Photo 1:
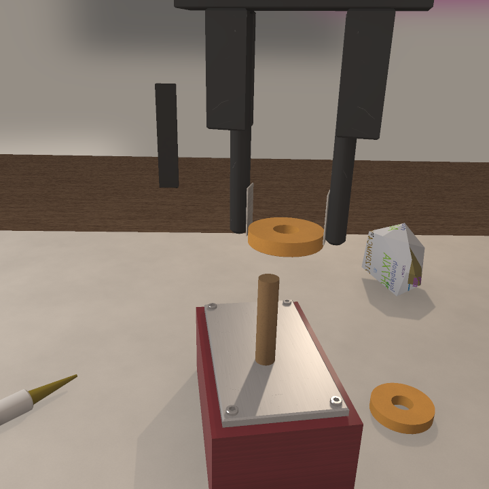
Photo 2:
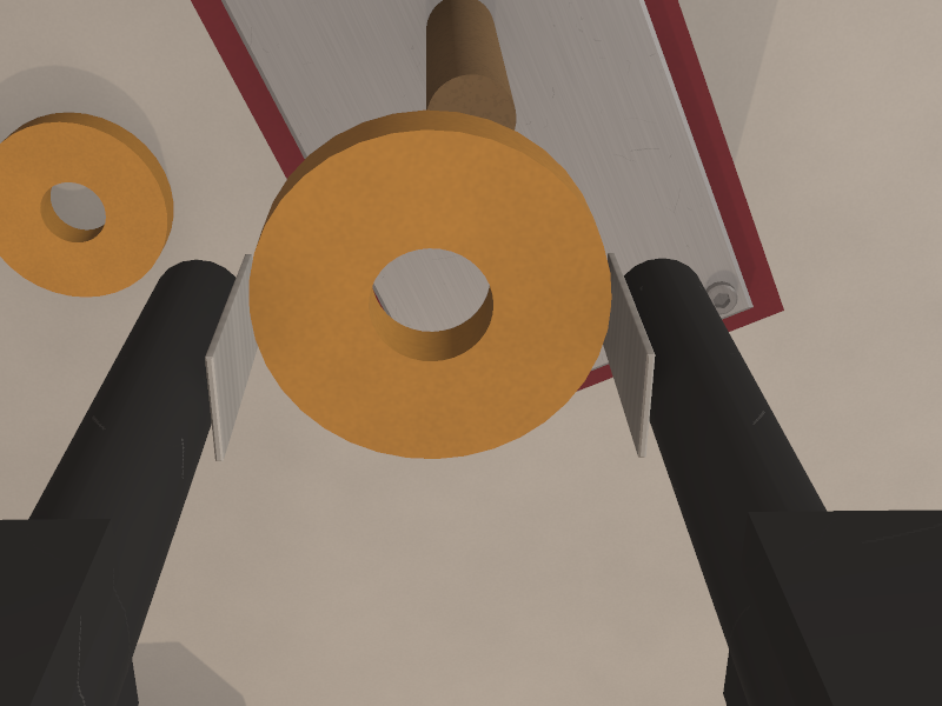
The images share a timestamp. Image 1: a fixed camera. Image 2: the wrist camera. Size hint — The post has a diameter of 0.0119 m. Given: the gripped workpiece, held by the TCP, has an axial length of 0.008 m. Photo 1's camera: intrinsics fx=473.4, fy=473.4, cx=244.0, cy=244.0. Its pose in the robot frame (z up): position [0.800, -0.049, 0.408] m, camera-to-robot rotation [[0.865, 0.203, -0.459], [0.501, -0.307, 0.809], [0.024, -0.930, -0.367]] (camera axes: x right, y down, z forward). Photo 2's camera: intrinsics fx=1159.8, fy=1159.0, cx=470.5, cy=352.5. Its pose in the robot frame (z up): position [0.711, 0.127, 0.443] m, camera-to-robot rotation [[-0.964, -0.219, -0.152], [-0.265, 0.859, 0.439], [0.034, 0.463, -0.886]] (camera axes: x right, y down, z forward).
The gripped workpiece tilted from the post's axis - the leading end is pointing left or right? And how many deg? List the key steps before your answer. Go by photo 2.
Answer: Leading end at (430, 278)
10 mm back along its center line: (431, 312)
If it were straight, that would be at (431, 312)
The difference has a component of 0.0 px right
At about 8.46 px/mm, that's 0.0 / 8.46 = 0.0 mm
Its back end leans asin(0.0 / 10) = 0° that way
Final answer: 0°

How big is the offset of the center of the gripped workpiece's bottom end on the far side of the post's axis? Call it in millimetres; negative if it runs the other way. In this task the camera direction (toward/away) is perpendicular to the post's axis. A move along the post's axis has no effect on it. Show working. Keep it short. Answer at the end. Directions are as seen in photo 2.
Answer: Photo 2: leading end at (430, 278), post at (471, 119)
Photo 1: leading end at (285, 242), post at (268, 278)
Let g be the gap along the axis, d the offset away from photo 2's camera, and s the offset to the right in photo 2
s ≈ -6.4 mm
In photo 2 it looks 18.9 mm out along the axis: 0.28 g + 0.96 d + 0.07 s = 18.9
In photo 1 it looks 20.8 mm out along the axis: 0.9 g + 0.43 d + 0.06 s = 20.8
Solving: g = 16.2 mm, d = 15.4 mm
Final answer: 15.4

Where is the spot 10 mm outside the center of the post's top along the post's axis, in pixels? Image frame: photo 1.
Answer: (269, 261)

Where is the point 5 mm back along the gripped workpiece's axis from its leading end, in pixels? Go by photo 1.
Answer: (285, 234)

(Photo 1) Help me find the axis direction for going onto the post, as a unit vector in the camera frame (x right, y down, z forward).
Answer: [-0.02, 0.93, 0.37]

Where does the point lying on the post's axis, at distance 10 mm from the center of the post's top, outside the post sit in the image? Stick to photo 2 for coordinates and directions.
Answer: (474, 142)

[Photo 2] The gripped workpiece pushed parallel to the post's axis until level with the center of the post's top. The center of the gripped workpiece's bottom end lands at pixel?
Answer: (430, 230)

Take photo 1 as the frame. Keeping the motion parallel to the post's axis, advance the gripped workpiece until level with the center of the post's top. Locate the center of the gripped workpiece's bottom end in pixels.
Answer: (283, 268)

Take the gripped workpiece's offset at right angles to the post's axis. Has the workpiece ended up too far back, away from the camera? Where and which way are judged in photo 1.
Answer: Yes

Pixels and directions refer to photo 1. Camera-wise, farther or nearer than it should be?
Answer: Farther
